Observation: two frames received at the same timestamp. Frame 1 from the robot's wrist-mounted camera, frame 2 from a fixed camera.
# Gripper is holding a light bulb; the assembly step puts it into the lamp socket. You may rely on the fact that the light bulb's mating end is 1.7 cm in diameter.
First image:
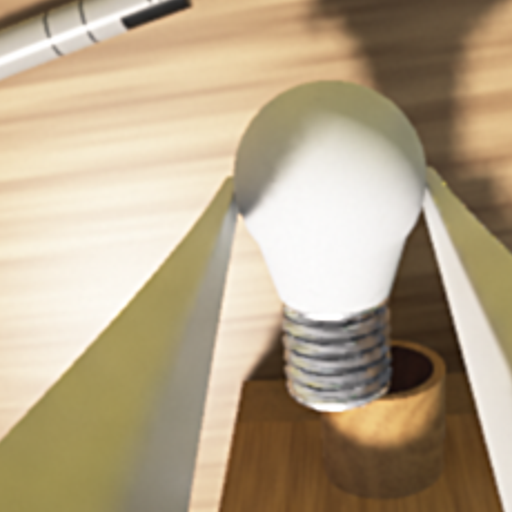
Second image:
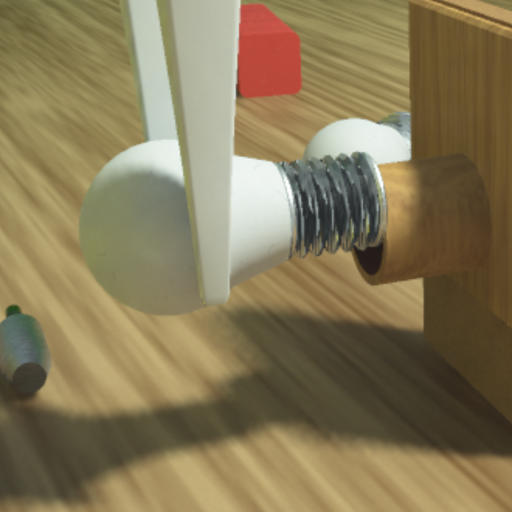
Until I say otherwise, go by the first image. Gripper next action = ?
Move the light bulb 7.0 mm right and 7.4 mm to the far side. Then guide it straight in.
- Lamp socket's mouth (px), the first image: (381, 368)
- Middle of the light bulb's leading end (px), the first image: (339, 385)
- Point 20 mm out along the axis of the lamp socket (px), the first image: (378, 259)
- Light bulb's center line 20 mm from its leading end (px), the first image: (333, 271)
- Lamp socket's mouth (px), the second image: (364, 226)
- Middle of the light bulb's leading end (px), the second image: (371, 198)
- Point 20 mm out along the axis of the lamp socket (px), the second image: (256, 242)
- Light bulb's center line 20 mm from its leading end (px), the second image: (258, 214)
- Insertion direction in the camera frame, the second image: [0.94, -0.12, 0.31]
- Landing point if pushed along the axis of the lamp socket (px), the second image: (378, 197)
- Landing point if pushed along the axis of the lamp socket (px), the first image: (339, 392)
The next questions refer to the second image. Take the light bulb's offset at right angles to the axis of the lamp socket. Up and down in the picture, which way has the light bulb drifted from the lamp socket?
Up
